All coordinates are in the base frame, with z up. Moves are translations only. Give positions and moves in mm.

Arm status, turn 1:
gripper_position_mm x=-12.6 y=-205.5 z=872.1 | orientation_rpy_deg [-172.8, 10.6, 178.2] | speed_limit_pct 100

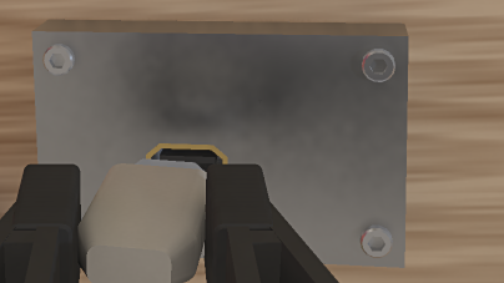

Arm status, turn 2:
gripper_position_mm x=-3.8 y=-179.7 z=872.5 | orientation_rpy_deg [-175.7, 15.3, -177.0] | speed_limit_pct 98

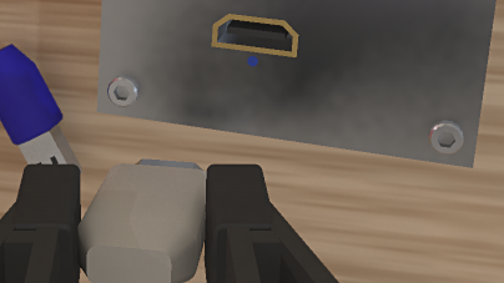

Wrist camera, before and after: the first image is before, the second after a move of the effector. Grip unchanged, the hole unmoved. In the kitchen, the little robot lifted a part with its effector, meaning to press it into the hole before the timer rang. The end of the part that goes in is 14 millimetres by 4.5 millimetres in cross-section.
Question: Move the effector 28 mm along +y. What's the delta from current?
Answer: x=0.0 y=28.0 z=0.0
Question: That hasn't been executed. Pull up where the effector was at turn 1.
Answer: x=-12.6 y=-205.5 z=872.1
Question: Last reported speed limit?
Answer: 98%
